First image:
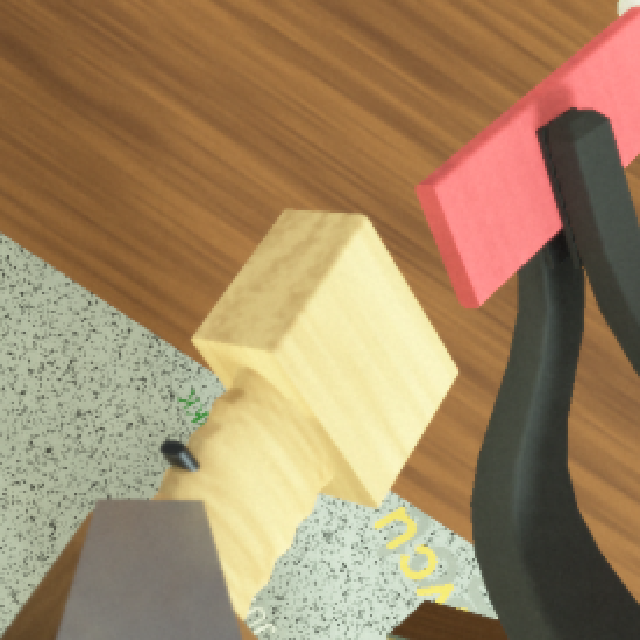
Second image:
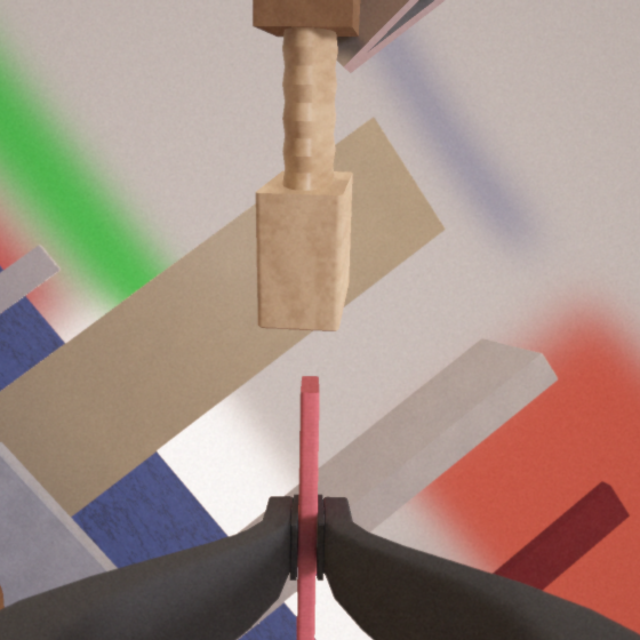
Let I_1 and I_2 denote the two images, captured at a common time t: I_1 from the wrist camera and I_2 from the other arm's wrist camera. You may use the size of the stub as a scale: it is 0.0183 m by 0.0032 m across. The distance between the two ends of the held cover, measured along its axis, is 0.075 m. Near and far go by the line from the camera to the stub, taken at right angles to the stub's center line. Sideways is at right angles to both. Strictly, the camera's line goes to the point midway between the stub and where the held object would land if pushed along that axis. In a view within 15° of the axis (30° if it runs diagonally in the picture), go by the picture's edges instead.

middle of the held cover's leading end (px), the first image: (373, 291)
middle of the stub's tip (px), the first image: (447, 247)
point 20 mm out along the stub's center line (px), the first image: (353, 330)
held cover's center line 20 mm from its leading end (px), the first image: (290, 417)
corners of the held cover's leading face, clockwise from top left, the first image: (282, 206), (366, 212), (462, 373), (378, 358)
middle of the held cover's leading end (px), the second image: (307, 303)
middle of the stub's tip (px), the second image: (310, 383)
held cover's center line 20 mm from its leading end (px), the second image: (309, 188)
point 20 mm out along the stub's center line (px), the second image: (312, 269)
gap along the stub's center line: 14.1 mm
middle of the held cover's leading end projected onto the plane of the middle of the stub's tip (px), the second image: (306, 381)
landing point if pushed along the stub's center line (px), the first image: (438, 234)
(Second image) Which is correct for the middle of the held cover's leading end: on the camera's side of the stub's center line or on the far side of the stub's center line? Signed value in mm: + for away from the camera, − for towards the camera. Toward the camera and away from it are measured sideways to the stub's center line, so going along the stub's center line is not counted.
2.0
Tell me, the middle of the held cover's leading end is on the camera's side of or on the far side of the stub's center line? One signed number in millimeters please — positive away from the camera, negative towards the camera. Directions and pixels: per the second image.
2.0
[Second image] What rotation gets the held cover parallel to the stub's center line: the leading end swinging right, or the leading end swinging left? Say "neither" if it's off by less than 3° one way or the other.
neither
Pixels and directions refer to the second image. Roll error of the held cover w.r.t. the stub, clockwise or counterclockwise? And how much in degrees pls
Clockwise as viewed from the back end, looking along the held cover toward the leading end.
6° clockwise
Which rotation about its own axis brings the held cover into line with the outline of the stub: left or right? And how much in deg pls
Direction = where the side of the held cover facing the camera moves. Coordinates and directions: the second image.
6° right
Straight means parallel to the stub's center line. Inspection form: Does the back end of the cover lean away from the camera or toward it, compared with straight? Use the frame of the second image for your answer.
The back end leans 16° toward the camera.
